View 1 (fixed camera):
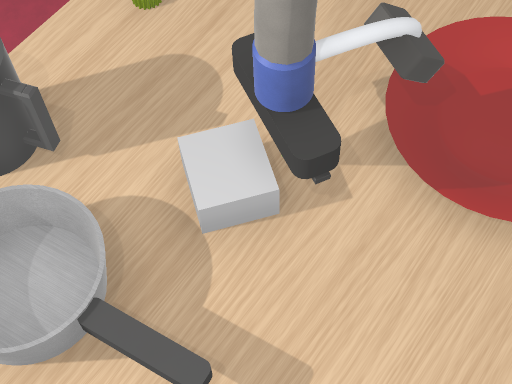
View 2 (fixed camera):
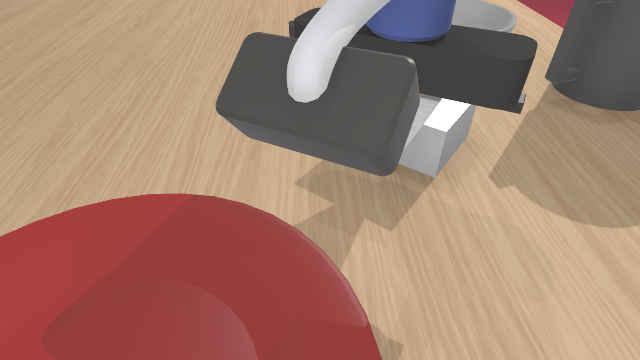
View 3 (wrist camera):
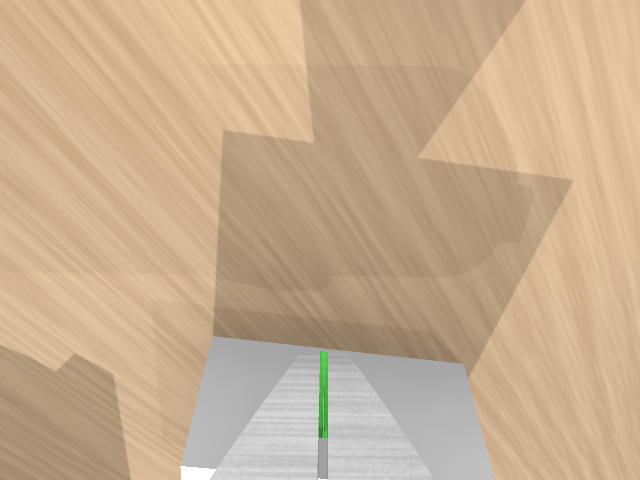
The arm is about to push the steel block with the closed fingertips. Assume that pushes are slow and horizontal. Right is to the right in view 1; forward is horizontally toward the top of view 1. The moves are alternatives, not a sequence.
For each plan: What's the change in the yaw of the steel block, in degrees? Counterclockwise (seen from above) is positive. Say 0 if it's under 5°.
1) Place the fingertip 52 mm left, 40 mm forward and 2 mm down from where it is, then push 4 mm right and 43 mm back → 0
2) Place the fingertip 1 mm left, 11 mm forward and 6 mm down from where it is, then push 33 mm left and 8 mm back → 13
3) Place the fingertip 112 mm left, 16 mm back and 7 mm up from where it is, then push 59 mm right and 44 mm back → 23
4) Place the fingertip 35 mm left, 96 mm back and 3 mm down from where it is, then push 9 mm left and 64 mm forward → 0
